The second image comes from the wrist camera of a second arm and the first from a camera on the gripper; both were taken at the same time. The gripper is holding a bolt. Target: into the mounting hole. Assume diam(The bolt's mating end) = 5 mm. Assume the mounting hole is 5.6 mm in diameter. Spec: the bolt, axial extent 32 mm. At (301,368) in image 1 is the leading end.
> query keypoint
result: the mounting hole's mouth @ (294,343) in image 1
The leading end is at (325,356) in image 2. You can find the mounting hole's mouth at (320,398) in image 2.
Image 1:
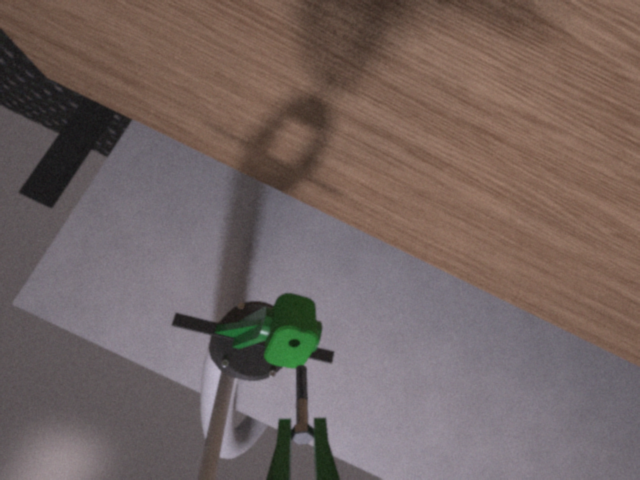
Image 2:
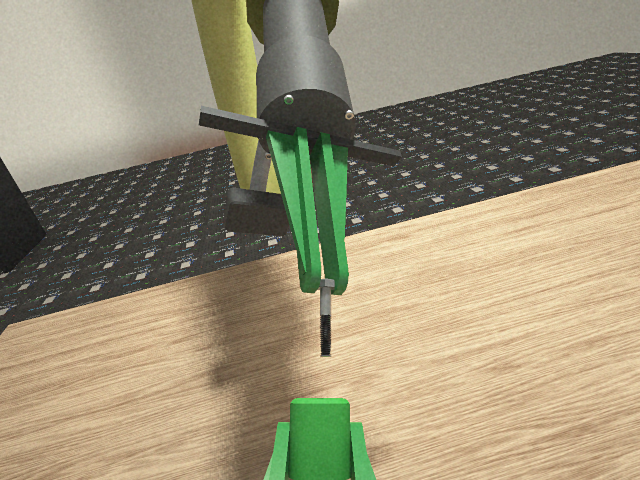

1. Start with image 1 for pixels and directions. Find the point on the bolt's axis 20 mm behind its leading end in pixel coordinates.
(301,410)
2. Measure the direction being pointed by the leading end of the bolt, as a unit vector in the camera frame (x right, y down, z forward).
[-0.06, -0.54, 0.84]
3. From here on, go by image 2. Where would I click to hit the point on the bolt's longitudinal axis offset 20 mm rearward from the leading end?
(325,307)
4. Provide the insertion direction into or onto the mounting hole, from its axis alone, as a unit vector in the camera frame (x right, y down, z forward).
[0.00, 0.94, -0.35]
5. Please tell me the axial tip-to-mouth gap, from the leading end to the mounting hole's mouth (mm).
15.6
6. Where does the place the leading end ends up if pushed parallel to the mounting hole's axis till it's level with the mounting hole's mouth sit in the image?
(326,398)
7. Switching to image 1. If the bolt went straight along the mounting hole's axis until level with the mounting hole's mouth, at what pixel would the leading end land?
(300,341)
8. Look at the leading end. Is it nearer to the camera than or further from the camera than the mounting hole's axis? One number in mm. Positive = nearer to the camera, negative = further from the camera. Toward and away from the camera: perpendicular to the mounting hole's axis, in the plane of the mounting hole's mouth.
1.3
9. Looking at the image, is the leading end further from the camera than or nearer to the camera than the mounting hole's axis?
Nearer
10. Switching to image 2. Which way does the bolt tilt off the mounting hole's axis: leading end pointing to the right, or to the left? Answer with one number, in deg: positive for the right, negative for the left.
0
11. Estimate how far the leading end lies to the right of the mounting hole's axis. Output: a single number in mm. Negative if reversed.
2.3
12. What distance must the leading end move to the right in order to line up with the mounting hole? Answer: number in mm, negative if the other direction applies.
-2.3
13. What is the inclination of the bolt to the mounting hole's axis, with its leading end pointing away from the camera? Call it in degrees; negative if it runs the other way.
0
